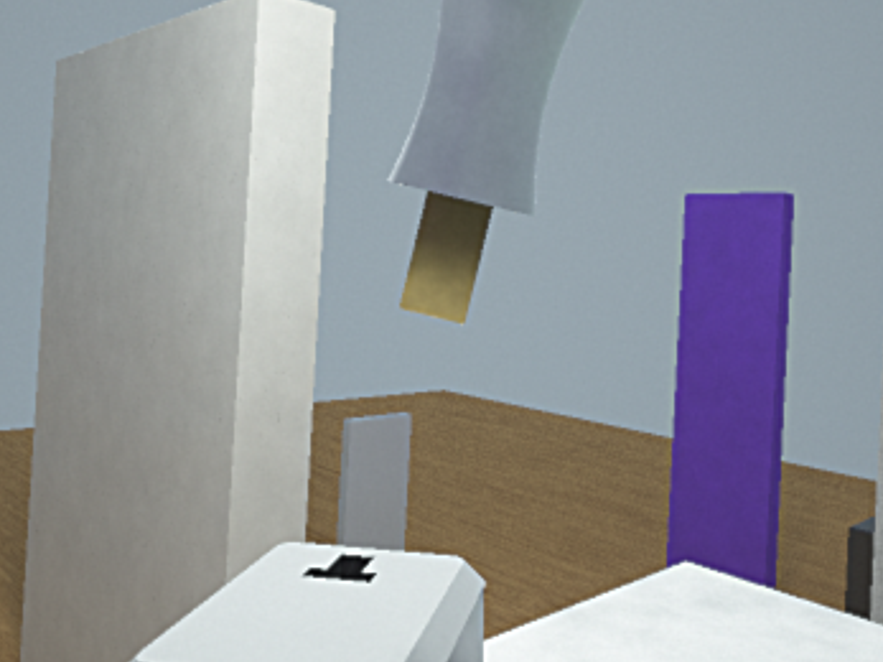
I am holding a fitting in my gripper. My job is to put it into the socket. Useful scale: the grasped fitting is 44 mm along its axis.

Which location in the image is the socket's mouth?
[347, 566]
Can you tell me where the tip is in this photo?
[433, 312]
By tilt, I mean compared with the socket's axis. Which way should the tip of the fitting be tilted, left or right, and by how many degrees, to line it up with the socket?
Right, 13 degrees
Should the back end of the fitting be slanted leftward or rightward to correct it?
It should be slanted leftward.
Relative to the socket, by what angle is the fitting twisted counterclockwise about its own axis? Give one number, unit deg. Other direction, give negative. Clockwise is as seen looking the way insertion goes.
11
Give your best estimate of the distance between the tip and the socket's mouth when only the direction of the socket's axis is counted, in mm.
23.1 mm
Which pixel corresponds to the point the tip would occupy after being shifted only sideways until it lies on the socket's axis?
[348, 309]
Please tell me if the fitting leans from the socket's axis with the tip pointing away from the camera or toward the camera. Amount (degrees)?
away, 6°
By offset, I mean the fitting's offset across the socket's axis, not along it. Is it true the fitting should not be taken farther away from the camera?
No
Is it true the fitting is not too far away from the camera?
Yes
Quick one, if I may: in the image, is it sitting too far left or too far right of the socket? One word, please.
right
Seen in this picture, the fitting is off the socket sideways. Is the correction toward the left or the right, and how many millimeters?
Toward the left, 7.4 mm
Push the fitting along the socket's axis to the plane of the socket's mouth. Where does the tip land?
[432, 586]
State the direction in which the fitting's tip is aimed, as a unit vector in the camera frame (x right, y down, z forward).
[-0.23, 0.97, 0.06]
